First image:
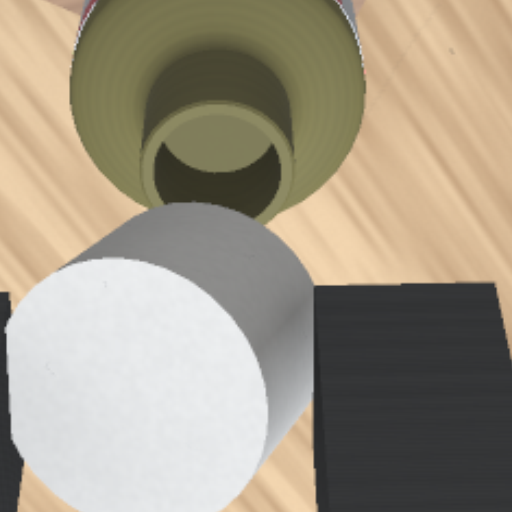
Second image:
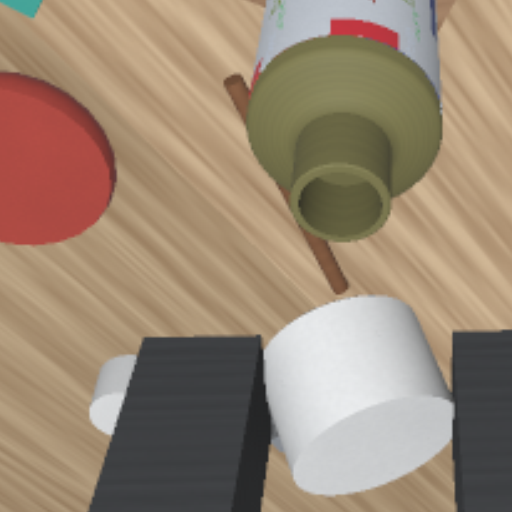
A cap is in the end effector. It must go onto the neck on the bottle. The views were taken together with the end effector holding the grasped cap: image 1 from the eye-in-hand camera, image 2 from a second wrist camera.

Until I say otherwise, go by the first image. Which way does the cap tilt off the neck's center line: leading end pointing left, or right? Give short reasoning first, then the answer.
Leading end at (203, 327)
10 mm back along its center line: (155, 372)
If it were straight, that would be at (201, 397)
The difference has a component of 46.6 px left
At about 13.59 px/mm, that's 46.6 / 13.59 = 3.4 mm
Its back end leans asin(3.4 / 10) = 20° that way, so its leading end points right
Final answer: right
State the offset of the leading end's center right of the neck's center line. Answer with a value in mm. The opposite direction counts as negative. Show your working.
Leading end at (203, 327), neck at (217, 172)
Gap along the axis ≈ 27.8 mm
Pushed straight on, it lands at (207, 172)
Its miss has a component of 9.6 px left
Scale that way ≈ 10.65 px/mm
Offset = 9.6 / 10.65 = 0.9 mm
Final answer: -0.9
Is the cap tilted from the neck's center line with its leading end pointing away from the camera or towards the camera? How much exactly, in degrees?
away, 10°
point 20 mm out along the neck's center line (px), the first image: (215, 278)
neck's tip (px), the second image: (340, 205)
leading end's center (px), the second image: (339, 346)
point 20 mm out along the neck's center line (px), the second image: (334, 302)
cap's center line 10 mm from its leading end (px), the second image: (365, 413)
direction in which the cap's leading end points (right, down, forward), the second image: [-0.39, -0.75, 0.54]
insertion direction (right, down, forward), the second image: [-0.06, -0.67, 0.74]
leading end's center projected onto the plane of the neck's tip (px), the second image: (346, 205)
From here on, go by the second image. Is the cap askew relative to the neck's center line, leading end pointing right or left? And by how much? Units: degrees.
left, 21°
